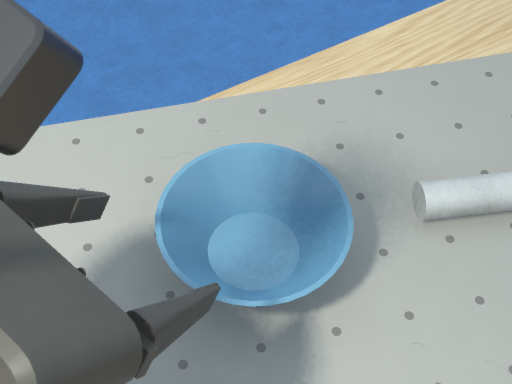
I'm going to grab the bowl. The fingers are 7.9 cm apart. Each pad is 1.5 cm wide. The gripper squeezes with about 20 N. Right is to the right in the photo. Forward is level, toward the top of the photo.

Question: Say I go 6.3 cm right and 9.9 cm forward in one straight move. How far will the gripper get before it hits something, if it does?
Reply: All the way
